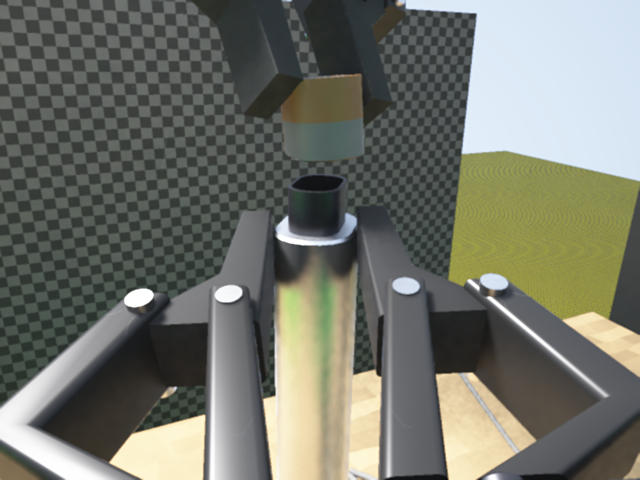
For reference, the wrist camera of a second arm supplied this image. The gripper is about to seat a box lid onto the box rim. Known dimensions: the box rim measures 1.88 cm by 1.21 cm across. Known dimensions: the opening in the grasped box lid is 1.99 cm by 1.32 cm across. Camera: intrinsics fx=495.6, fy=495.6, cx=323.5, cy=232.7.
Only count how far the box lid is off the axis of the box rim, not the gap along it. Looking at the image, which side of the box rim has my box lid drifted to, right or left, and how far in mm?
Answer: Right, 1 mm
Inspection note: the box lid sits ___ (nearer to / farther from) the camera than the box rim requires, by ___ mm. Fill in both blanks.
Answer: Farther from, 5 mm
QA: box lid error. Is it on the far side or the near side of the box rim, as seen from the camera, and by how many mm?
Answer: Far side, 5 mm
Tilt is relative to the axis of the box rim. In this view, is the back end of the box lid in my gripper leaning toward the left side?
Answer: Yes
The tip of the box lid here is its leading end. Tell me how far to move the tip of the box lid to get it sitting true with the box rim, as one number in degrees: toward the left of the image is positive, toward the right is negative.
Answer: 4.9°
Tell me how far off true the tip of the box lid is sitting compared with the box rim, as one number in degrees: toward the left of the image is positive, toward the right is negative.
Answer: -4.9°
